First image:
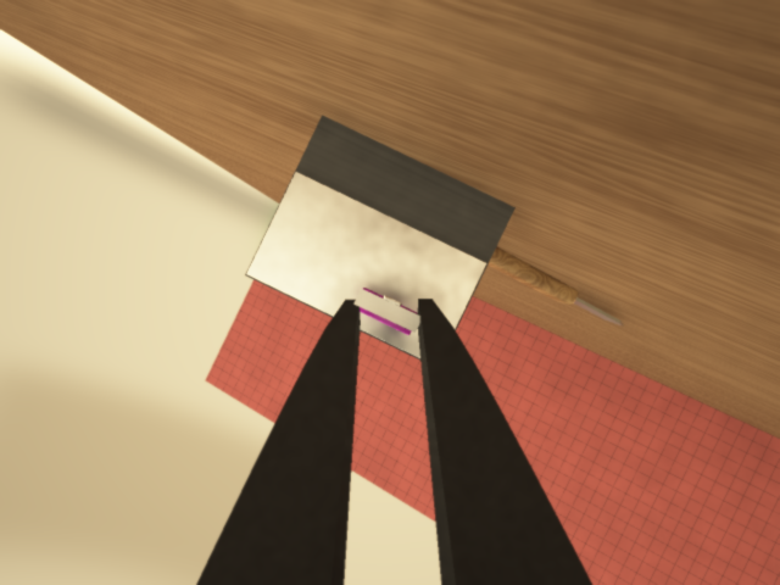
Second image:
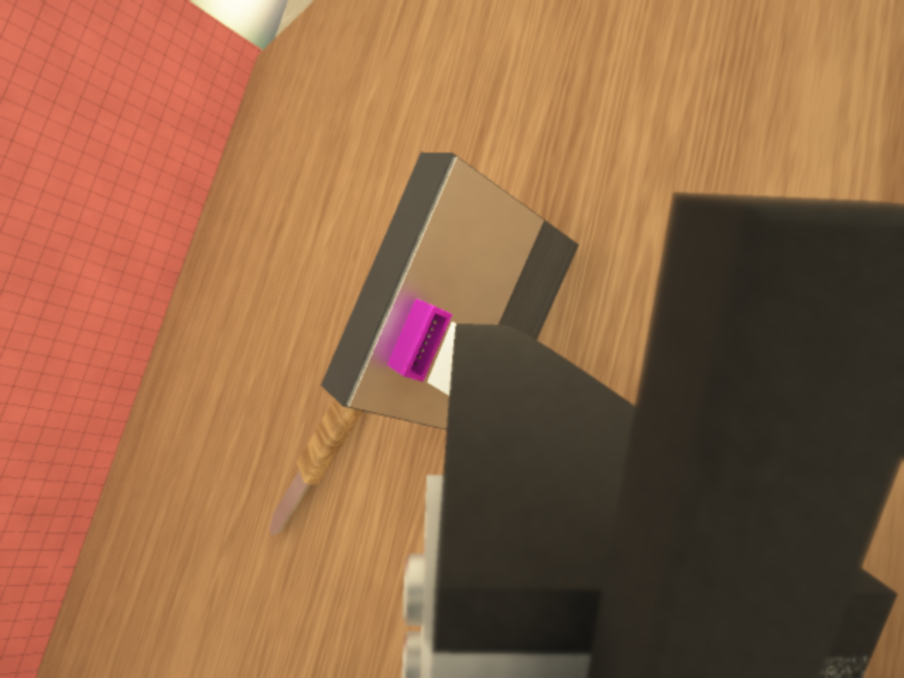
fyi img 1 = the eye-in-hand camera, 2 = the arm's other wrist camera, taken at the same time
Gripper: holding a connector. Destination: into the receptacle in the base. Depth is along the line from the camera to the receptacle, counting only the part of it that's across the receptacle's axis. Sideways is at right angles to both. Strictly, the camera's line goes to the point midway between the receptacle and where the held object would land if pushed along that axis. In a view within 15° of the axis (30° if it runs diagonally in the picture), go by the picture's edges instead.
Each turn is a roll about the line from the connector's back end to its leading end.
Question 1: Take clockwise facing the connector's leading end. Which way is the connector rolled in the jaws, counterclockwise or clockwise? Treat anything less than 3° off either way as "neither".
Counterclockwise
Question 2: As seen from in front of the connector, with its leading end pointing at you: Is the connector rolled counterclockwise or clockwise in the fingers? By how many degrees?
Counterclockwise, 26°
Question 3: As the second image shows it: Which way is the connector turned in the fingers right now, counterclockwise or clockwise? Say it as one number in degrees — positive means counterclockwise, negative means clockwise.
-26
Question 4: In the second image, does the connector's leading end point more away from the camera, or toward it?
Away
